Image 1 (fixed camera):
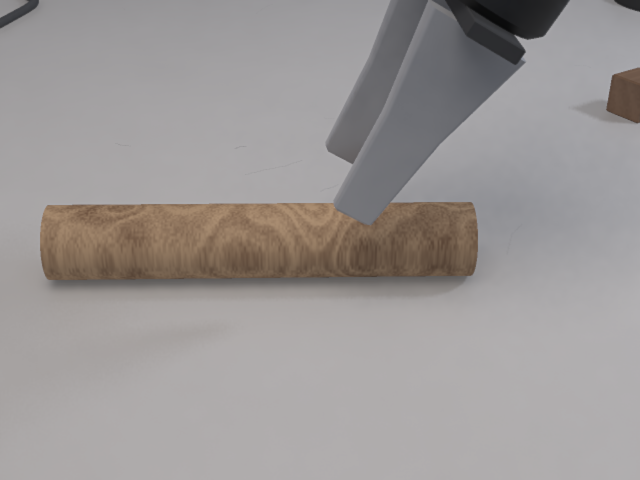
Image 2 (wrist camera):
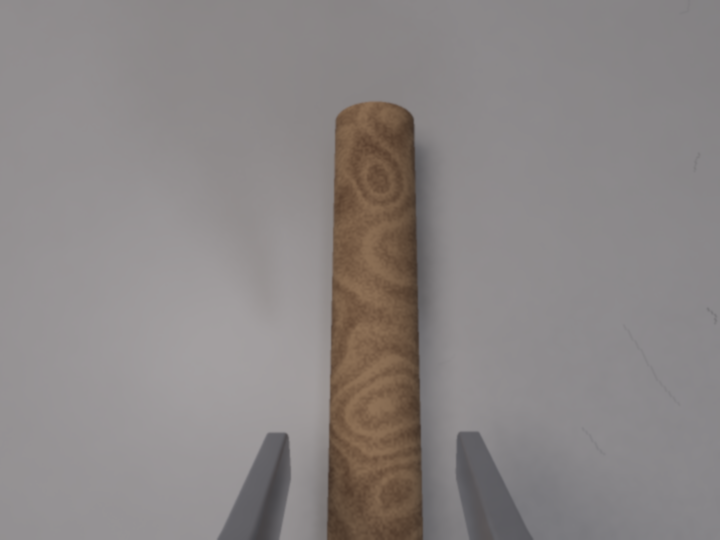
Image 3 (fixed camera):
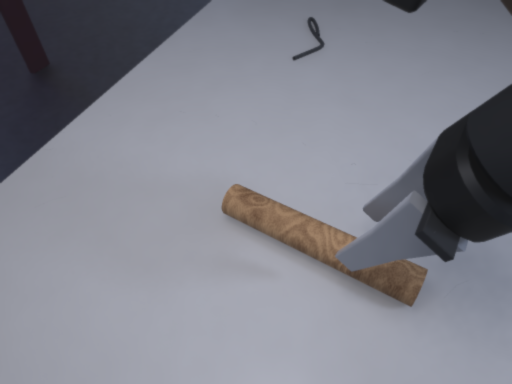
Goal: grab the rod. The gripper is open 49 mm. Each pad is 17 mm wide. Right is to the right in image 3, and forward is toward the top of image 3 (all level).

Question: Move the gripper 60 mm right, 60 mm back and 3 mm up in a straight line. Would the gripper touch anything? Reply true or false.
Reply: false
